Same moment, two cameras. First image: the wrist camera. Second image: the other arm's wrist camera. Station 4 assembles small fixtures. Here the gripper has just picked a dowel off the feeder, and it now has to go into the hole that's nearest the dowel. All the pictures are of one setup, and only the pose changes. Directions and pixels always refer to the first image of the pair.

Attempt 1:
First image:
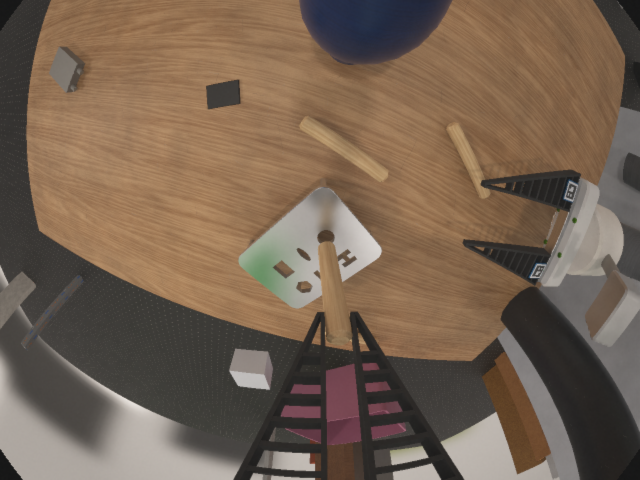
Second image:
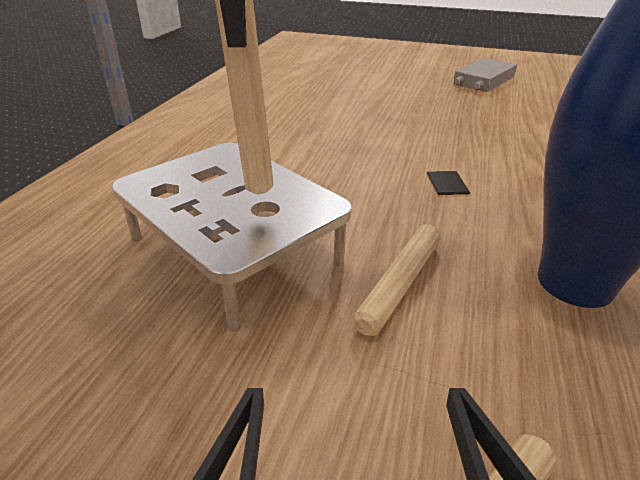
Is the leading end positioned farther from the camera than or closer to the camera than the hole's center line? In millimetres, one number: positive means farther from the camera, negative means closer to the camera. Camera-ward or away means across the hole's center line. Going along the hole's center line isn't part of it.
2
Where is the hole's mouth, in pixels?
[326, 237]
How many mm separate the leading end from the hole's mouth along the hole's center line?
10 mm

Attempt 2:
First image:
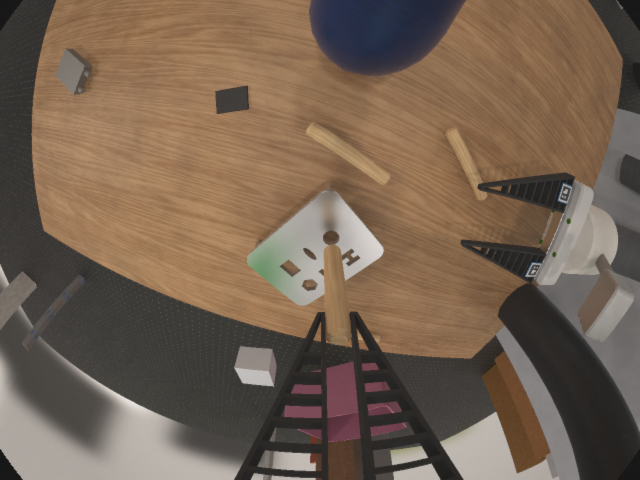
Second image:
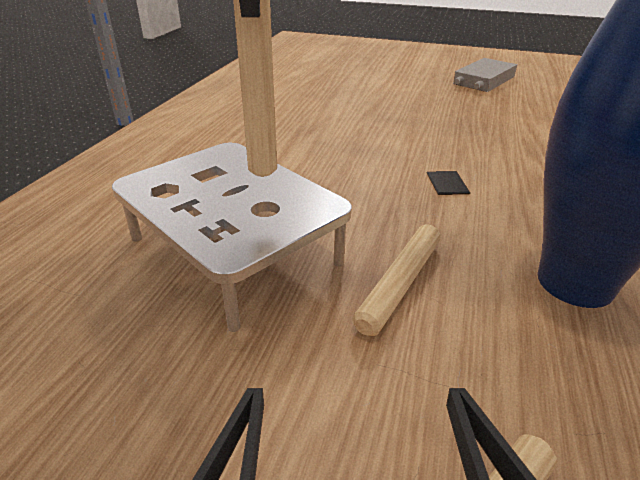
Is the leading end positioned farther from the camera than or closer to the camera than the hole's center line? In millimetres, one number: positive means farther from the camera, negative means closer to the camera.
0
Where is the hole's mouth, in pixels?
[331, 238]
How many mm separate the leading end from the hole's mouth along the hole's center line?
17 mm

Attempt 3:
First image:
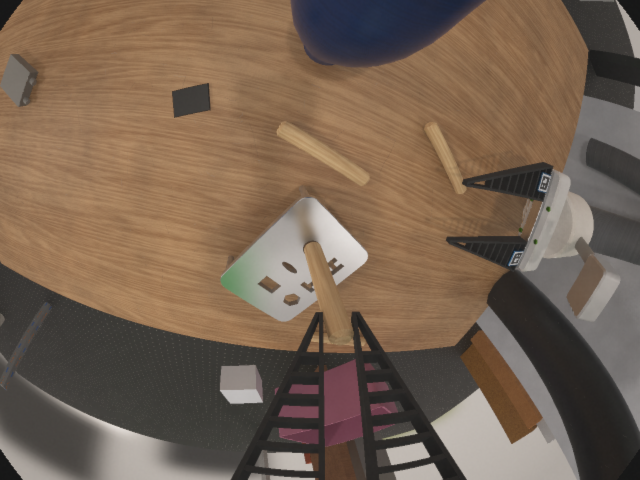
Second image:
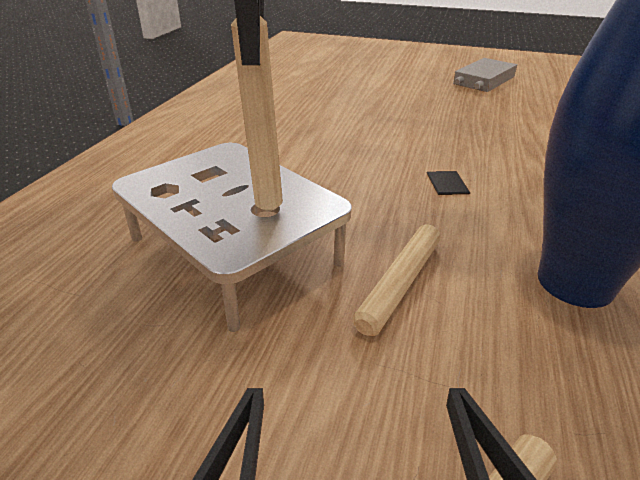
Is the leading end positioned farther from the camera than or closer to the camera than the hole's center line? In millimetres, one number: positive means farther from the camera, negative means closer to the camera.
-2
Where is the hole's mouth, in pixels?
[311, 248]
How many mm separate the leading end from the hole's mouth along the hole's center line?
2 mm
